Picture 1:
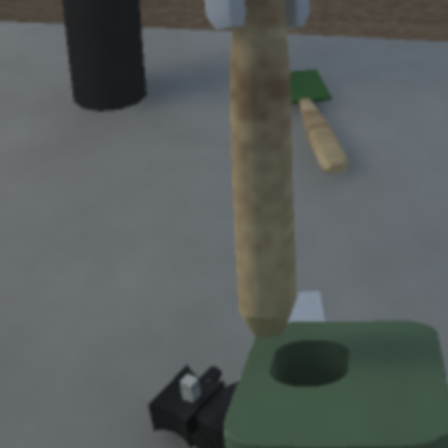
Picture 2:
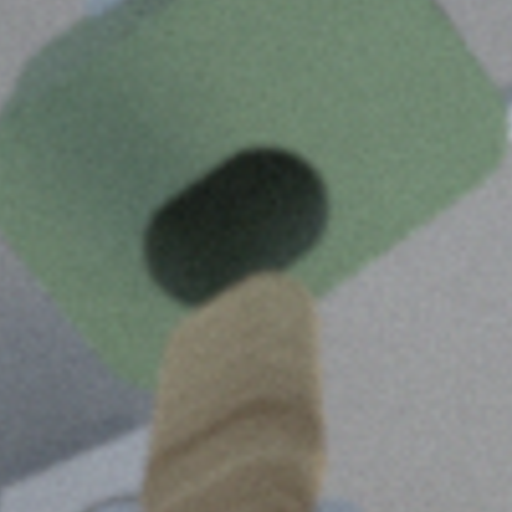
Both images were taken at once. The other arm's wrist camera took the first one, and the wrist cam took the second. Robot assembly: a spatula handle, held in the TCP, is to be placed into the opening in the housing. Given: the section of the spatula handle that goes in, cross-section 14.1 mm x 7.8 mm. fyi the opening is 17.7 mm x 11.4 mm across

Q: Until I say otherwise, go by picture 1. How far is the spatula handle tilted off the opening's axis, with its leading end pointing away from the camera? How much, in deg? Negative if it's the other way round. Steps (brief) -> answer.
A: If it were straight, the spatula handle would be seen about 69° from end-on
It's seen about 71° from end-on
Its tail end leans 71 - 69 = 2° farther from the camera, so its leading end points closer to the camera
=> -2
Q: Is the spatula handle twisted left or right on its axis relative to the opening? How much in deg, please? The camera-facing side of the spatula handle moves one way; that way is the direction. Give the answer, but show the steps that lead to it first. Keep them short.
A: Across its leading end, its midline runs from (255, 327) to (285, 328)
Matched to the opening, that would run from (255, 328) to (285, 328)
So it's rolled about 2° left
=> 2° left
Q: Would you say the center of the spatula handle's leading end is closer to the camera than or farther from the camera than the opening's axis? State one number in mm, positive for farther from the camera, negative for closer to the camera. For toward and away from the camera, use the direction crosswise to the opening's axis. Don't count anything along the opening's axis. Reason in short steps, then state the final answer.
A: Picture 1: leading end at (270, 328), opening at (310, 361)
Picture 2: leading end at (242, 320), opening at (236, 228)
Let g be the gap along the axis, d the offset away from picture 1's camera, and s the offset to the right in picture 1
s ≈ -5.7 mm
In picture 1 it looks 5.4 mm out along the axis: 0.92 g + 0.4 d + 0.01 s = 5.4
In picture 2 it looks 0.3 mm across the axis (right is positive): -0.74 d - 0.67 s = 0.3
Solving: g = 3.9 mm, d = 4.8 mm
=> 4.8
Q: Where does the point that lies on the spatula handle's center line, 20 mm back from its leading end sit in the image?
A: (264, 199)
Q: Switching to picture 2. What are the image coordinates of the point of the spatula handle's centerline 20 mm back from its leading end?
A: (237, 400)
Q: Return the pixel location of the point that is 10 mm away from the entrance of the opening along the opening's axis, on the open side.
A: (237, 258)
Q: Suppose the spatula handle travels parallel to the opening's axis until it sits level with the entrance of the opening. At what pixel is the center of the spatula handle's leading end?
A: (241, 308)
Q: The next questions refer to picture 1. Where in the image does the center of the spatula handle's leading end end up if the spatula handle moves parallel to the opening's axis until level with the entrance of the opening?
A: (271, 351)
